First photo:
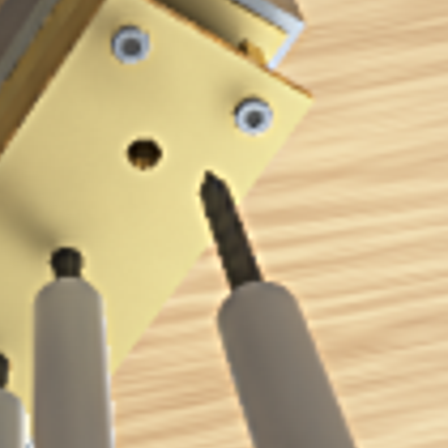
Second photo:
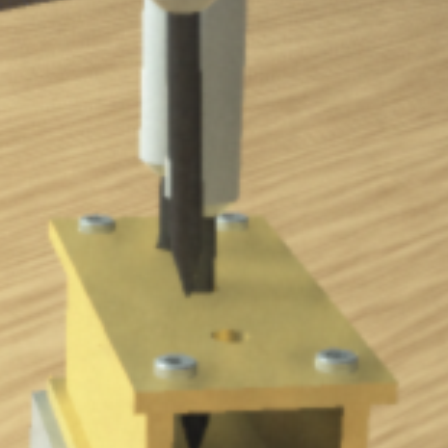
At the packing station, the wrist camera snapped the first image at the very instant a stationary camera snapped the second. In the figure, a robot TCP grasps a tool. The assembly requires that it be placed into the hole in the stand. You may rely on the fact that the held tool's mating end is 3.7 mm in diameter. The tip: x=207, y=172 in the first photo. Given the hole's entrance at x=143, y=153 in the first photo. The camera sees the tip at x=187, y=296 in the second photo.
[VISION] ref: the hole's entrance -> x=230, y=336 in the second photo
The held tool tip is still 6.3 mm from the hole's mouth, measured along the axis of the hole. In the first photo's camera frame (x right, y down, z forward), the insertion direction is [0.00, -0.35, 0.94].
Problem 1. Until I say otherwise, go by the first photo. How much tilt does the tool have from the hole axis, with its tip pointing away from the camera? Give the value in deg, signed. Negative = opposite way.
-1

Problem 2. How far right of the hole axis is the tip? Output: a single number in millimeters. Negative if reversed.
7.3

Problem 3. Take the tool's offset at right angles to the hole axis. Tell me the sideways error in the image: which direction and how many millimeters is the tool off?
Right, 7.3 mm

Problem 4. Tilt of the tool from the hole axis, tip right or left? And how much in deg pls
3 degrees left

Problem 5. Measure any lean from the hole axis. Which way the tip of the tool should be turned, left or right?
It should be turned to the right.
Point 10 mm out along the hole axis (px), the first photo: x=149, y=189
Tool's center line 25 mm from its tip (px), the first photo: x=243, y=273
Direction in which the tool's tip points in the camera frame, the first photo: [-0.06, -0.36, 0.93]
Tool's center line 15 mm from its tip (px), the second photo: x=185, y=165
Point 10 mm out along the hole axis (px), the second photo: x=233, y=252
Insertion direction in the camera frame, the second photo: [-0.04, 0.94, 0.34]
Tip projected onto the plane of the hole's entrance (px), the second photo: x=186, y=349
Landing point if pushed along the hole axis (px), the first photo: x=202, y=150

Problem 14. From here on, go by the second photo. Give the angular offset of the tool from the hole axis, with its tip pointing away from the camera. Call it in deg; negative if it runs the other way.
2

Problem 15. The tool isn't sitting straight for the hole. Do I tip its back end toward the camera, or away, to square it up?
Away
